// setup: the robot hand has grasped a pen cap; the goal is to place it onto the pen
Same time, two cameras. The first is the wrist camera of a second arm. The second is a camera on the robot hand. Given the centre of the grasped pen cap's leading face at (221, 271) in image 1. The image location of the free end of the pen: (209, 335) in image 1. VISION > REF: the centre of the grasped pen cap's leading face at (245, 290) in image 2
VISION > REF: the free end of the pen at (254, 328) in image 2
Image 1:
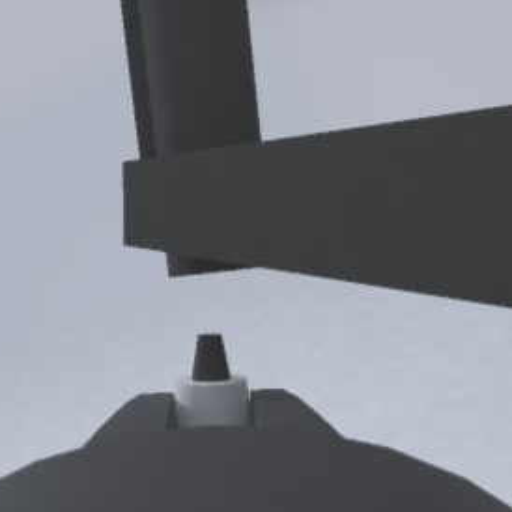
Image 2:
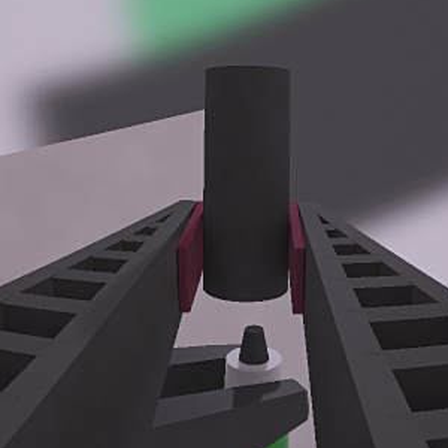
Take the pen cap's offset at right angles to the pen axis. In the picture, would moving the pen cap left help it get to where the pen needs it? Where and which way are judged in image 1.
Yes
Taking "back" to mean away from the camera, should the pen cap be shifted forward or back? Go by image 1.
back
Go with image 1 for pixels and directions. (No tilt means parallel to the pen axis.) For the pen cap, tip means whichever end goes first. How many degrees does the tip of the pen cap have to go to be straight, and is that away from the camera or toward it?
2.4°, away from the camera
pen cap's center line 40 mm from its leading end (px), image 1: (196, 43)
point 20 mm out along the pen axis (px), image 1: (205, 227)
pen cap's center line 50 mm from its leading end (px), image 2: (247, 73)
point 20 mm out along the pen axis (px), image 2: (254, 252)
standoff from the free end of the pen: 11.9 mm
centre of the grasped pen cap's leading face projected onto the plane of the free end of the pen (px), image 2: (245, 335)
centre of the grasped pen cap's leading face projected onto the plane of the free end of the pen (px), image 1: (223, 336)
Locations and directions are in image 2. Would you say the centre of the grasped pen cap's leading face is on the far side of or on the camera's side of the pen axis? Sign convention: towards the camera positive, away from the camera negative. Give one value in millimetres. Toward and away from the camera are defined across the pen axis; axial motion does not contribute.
3.6
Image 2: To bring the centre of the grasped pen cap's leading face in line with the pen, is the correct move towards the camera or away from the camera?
away
